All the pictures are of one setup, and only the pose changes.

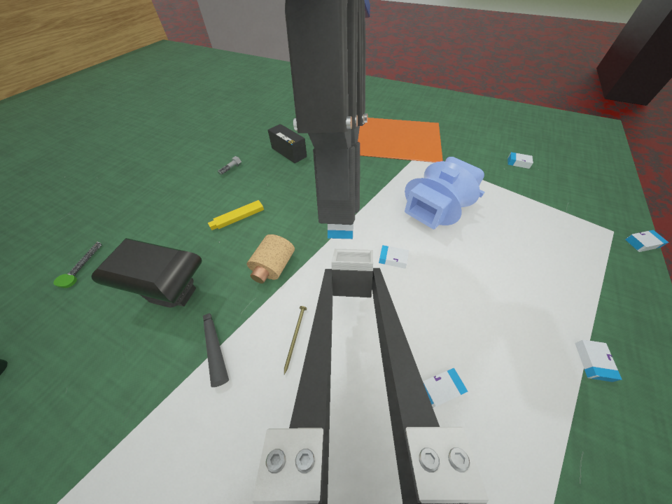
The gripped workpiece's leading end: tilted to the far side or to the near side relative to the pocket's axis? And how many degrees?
Far side, 1 deg
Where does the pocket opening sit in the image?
(352, 255)
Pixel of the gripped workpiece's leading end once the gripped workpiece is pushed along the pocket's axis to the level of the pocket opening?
(340, 247)
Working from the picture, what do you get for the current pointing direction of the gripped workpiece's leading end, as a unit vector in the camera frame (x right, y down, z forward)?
[-0.01, 0.86, 0.51]
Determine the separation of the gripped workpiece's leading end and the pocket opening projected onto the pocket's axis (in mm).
7.5 mm

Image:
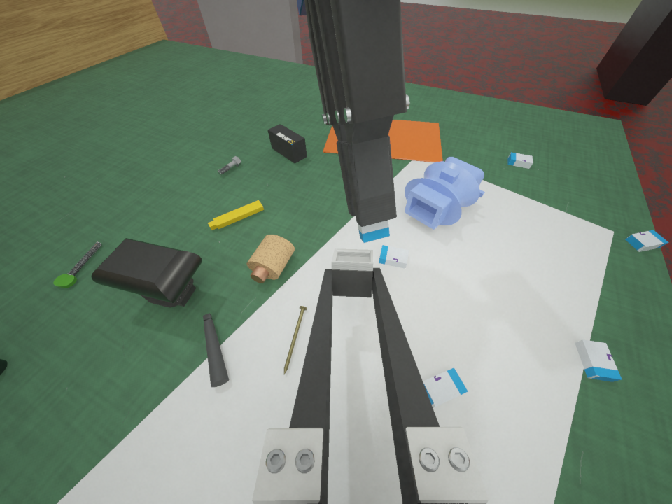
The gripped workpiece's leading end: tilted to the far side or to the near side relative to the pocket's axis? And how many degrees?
0 deg
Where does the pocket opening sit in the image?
(352, 255)
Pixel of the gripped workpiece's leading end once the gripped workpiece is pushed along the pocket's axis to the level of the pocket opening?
(373, 256)
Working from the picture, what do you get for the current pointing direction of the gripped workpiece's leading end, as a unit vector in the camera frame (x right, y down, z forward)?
[0.19, 0.87, 0.46]
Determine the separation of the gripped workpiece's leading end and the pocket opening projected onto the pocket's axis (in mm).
12.1 mm

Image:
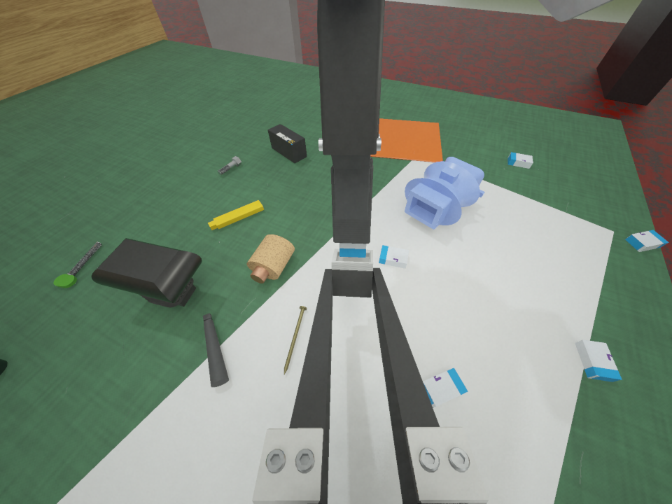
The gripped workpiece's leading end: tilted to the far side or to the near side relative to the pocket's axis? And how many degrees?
0 deg
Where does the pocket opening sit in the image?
(352, 255)
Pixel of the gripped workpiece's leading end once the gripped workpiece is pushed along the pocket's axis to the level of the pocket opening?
(352, 255)
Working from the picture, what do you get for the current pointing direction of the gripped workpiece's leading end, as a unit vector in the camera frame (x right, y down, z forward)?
[0.02, 0.87, 0.49]
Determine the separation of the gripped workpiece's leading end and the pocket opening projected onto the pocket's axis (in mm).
1.0 mm

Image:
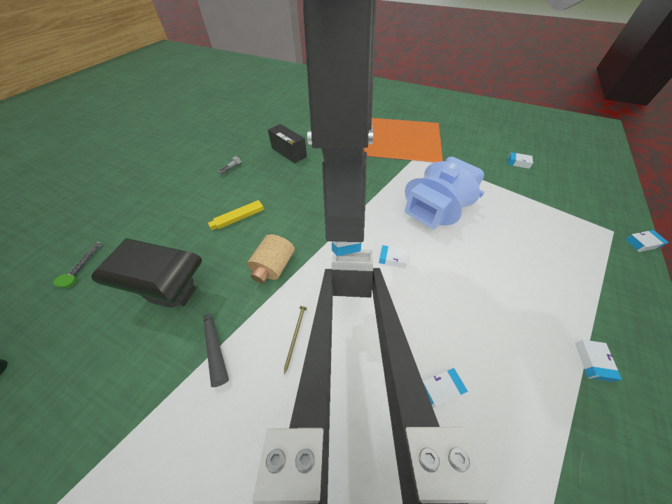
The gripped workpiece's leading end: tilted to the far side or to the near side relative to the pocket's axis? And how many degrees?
Near side, 1 deg
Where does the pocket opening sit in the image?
(352, 255)
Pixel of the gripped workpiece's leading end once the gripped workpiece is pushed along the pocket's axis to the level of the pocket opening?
(346, 257)
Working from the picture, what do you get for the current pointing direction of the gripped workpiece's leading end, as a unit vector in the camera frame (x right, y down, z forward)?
[-0.04, 0.88, 0.48]
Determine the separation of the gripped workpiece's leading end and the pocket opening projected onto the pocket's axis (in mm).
3.9 mm

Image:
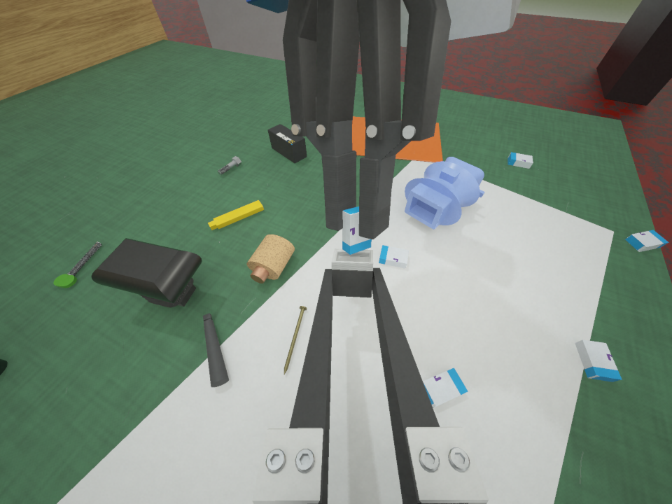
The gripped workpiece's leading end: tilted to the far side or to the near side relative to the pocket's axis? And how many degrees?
0 deg
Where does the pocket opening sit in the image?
(352, 255)
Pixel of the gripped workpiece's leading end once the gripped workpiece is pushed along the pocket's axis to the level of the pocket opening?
(356, 255)
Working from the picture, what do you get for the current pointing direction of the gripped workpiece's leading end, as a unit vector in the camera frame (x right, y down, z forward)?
[0.02, 0.87, 0.49]
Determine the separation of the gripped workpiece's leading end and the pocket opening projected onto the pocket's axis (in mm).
4.6 mm

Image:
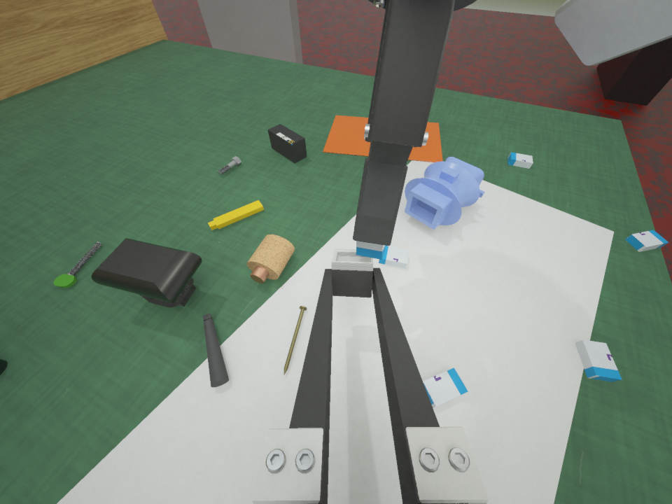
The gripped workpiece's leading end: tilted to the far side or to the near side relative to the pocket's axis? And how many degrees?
Far side, 5 deg
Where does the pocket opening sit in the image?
(352, 255)
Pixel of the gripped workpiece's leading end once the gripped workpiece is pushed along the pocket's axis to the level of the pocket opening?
(370, 256)
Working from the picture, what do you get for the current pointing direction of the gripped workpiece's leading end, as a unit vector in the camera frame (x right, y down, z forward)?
[0.03, 0.82, 0.57]
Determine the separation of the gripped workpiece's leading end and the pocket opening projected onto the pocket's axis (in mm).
1.5 mm

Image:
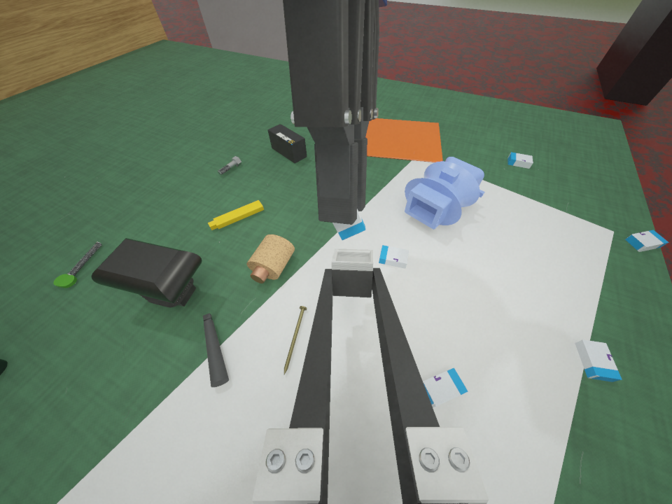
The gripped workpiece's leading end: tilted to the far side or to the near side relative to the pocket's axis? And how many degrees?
Near side, 1 deg
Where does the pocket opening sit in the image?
(352, 255)
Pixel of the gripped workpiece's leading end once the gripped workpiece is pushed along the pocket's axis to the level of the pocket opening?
(353, 250)
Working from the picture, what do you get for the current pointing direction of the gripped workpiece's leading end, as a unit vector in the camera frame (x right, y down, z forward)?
[0.45, 0.80, 0.40]
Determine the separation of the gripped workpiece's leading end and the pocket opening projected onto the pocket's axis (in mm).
11.3 mm

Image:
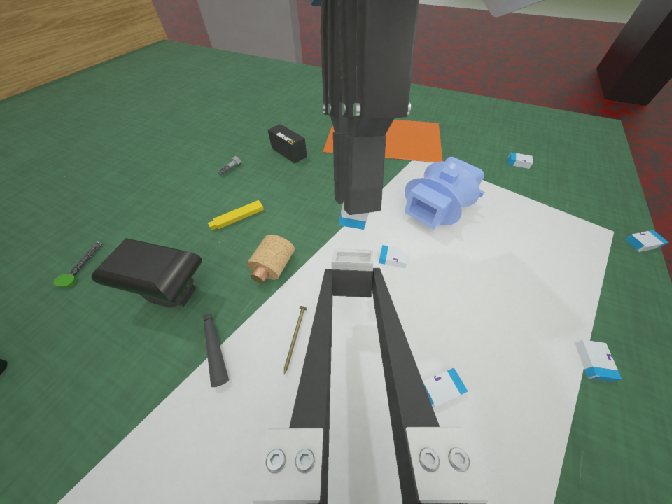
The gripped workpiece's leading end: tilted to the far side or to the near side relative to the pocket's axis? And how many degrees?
Far side, 2 deg
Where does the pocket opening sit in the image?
(352, 255)
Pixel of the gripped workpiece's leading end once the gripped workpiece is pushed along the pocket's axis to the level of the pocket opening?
(351, 244)
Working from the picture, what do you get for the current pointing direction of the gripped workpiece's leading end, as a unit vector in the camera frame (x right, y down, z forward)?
[-0.21, 0.83, 0.51]
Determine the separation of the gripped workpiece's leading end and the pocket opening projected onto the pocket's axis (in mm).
12.8 mm
